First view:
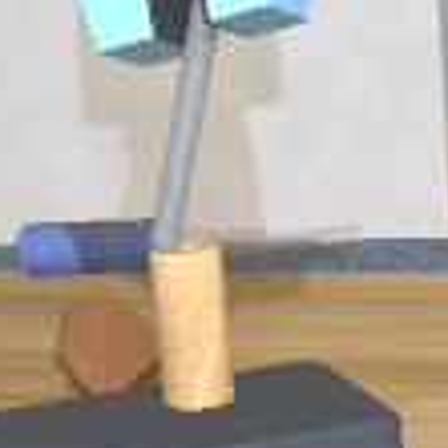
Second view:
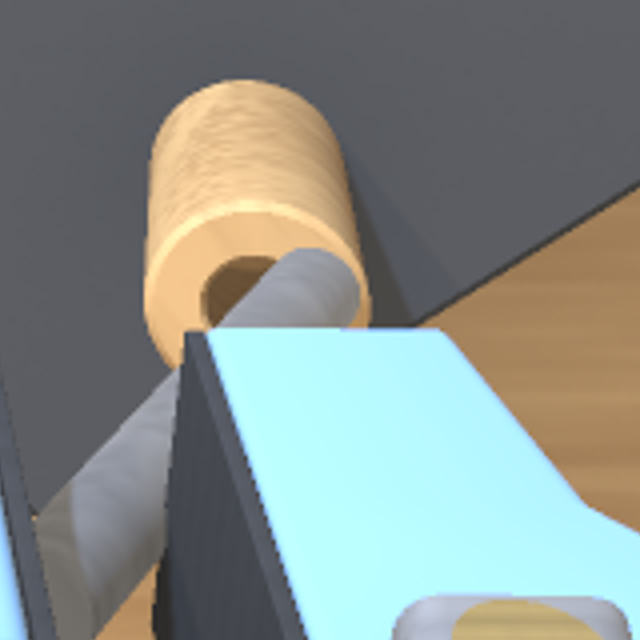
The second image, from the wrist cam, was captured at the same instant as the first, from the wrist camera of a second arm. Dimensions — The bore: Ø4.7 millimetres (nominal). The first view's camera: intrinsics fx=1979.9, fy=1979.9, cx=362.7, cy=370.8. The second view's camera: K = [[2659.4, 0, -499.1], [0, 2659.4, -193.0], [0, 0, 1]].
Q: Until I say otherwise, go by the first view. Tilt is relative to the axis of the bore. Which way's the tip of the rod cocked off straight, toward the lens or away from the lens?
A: Away
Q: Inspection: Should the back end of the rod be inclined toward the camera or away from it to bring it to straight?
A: The back end should be inclined 7° away from the camera.
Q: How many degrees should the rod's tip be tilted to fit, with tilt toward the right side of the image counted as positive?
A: 15°
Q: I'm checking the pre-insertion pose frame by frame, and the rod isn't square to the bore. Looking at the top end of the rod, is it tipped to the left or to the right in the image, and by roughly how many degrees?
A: To the right, about 15°
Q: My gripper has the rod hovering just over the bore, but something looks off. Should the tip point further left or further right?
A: Further right.
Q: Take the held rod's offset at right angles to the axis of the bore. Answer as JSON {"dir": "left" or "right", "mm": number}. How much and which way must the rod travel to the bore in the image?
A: {"dir": "right", "mm": 2.9}
